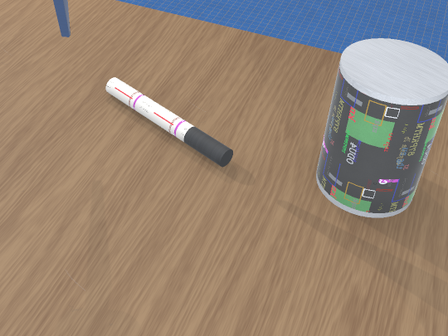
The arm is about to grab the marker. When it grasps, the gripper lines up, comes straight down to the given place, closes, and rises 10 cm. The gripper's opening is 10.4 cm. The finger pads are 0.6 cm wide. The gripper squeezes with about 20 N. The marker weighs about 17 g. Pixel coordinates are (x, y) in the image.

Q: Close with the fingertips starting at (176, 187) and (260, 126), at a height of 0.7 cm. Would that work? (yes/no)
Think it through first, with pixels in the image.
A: Way in: clear.
The fingers overlap it by 0.9 cm from their tips.
Width at the pads: 1.5 cm
Once gripped, the pads press on it head-on.
Weight: about 17 g
Center of mass: (165, 119), 6.3 cm horizontally from the middle of where it's gripped
The pads can hold that.
Answer: yes
